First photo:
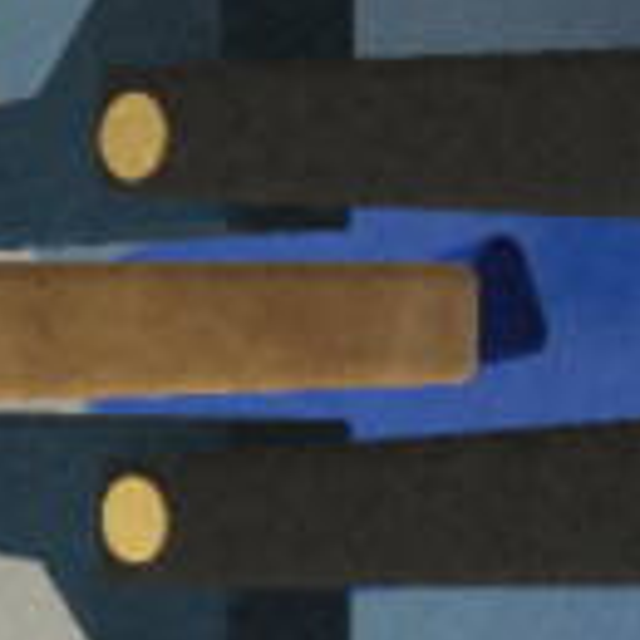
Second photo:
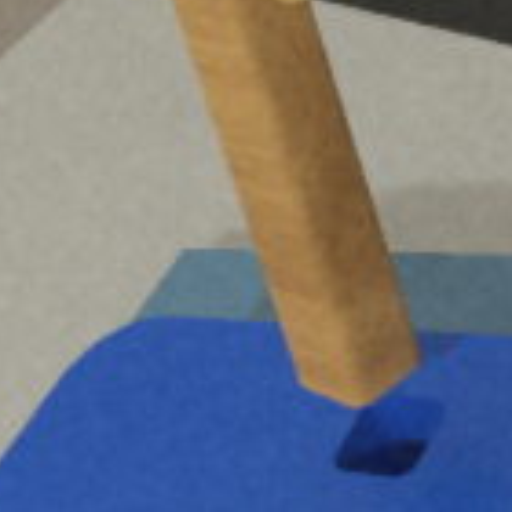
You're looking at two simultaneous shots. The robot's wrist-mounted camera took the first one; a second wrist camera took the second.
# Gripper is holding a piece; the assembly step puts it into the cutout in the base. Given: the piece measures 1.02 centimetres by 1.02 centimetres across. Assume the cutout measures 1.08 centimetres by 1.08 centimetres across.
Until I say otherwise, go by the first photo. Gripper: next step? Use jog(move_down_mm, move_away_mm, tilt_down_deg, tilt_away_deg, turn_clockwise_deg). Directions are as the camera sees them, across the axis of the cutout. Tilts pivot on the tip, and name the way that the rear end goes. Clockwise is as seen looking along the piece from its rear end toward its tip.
jog(-0.1, 2.0, 11, 8, -12)
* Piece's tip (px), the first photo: [425, 323]
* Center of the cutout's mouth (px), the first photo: [487, 302]
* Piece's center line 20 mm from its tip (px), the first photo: [263, 326]
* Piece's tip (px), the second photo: [360, 369]
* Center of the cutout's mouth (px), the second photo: [389, 434]
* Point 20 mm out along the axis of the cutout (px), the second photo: [298, 295]
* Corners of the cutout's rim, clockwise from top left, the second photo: [372, 392], [453, 400], [408, 479], [326, 468]
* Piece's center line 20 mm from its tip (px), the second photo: [306, 202]
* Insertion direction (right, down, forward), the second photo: [0.53, 0.80, 0.27]
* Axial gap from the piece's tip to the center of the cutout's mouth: 10 mm
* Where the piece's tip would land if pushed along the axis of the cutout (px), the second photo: [404, 436]
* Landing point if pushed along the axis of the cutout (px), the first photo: [505, 297]

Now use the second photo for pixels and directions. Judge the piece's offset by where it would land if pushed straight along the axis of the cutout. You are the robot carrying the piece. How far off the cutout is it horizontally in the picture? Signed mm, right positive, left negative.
+1 mm
